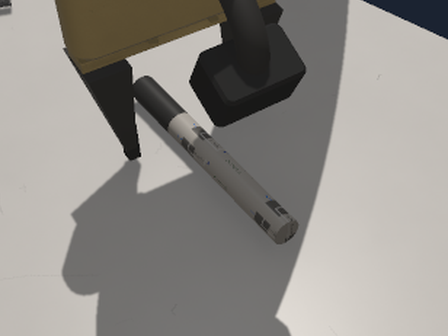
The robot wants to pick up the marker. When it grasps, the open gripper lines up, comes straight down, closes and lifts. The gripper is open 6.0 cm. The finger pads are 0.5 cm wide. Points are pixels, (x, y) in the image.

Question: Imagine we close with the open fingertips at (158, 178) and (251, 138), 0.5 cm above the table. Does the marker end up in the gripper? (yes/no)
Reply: yes
